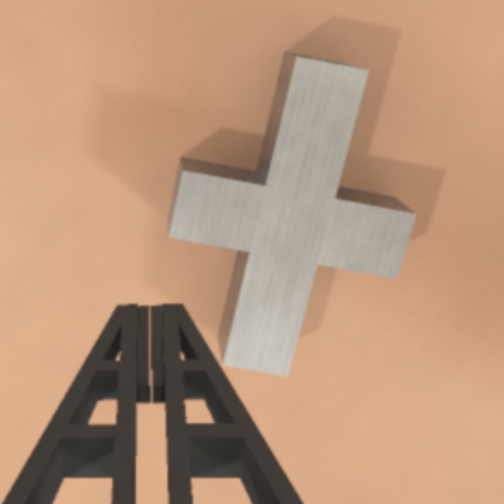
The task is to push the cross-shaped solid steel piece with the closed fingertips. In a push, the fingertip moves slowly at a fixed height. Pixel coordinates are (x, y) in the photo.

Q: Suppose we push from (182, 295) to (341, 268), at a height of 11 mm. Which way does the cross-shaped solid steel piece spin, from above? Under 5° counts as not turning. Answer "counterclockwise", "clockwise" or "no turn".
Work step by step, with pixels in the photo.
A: In the photo, it goes mostly right.
The center of mass is at (286, 216).
The push's line passes below the center of mass.
Pushing right, below the center of mass, turns it counterclockwise.
Answer: counterclockwise
